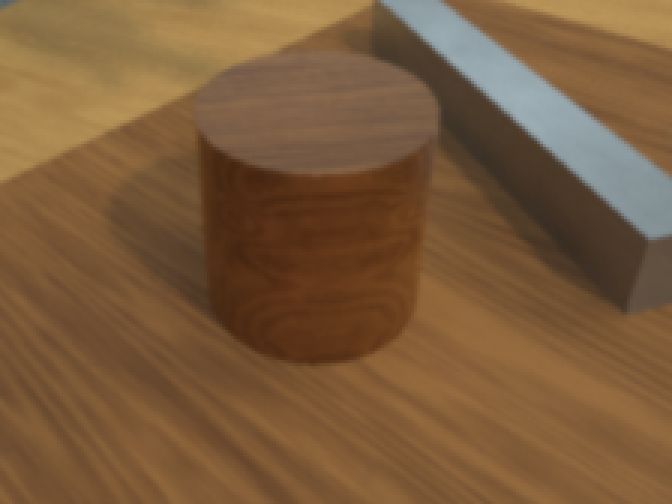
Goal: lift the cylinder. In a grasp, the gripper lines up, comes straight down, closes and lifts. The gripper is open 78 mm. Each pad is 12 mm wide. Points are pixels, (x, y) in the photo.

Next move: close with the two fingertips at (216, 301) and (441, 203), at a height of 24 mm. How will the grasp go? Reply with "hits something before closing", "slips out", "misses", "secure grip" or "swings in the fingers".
secure grip
